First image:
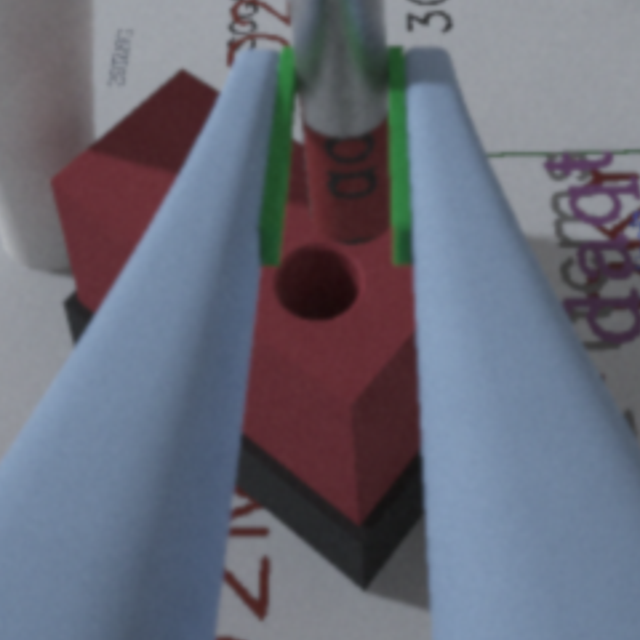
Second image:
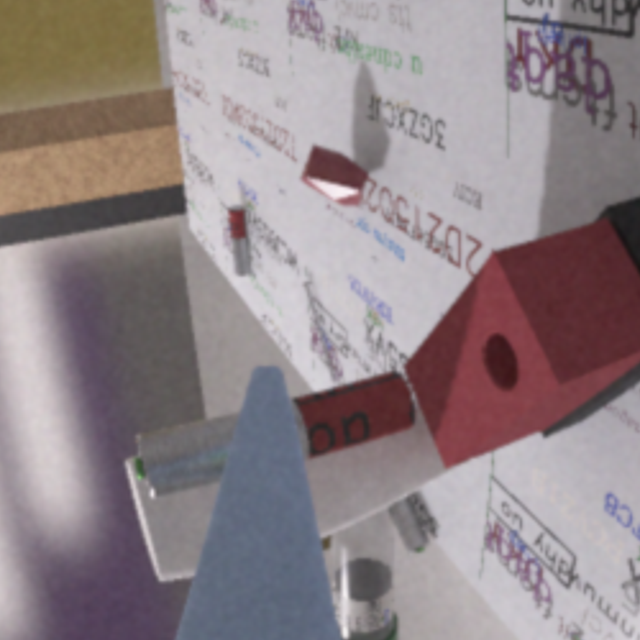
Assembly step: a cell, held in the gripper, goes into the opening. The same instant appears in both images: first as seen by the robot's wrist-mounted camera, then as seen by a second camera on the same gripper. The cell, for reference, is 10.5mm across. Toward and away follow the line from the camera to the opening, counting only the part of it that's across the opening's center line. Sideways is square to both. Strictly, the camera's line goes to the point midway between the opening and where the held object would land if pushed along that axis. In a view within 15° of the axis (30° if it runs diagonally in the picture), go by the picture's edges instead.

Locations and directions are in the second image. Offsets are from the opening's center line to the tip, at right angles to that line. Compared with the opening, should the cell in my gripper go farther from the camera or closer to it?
It should go farther from the camera.
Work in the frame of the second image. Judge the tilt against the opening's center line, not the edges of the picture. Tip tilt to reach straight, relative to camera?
2° away from the camera.
